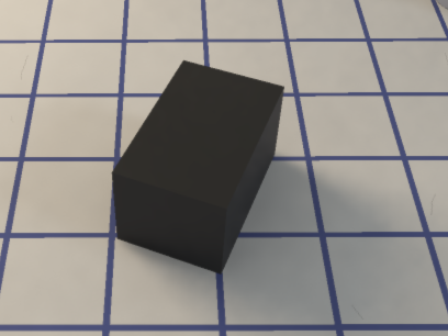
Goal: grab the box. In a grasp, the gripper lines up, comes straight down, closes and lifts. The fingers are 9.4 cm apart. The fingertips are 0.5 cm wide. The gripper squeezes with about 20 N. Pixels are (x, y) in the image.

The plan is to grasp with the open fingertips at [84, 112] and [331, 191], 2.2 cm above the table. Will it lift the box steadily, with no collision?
Yes
